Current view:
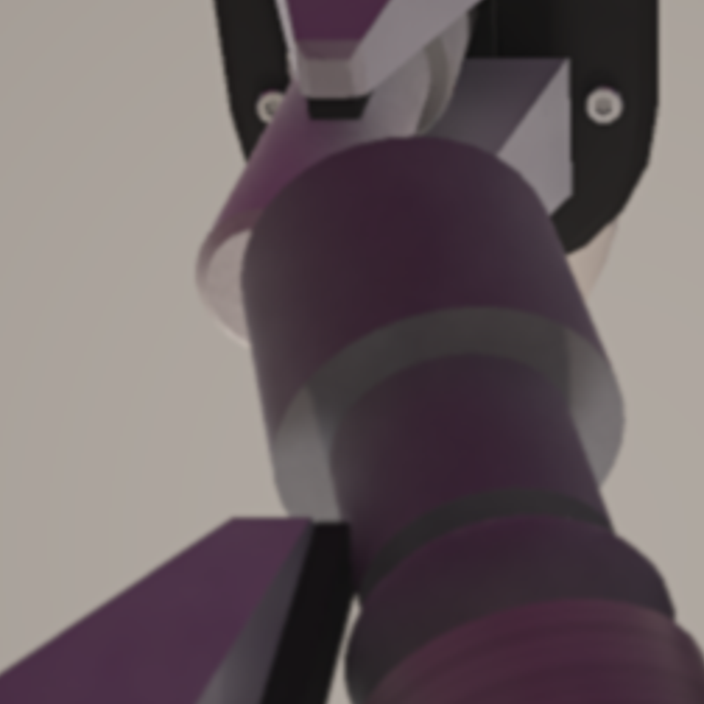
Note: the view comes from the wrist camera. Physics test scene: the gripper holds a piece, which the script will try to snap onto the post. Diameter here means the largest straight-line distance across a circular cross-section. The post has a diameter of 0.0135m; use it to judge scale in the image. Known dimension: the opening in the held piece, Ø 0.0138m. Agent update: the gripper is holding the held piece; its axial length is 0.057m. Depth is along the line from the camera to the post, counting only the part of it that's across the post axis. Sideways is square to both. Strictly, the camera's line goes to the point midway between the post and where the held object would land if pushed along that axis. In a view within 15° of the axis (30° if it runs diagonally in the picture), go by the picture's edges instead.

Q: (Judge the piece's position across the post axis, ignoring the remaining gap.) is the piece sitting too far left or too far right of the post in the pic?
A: too far right
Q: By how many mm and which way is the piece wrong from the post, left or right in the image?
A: 8.6 mm right
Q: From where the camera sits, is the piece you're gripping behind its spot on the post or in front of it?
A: In front
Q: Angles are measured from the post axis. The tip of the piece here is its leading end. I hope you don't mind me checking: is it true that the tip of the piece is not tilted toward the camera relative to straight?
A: No
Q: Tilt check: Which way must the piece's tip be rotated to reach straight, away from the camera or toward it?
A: The tip must be rotated 4.2° away from the camera.
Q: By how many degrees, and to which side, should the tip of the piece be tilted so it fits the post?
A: 20.0° to the right
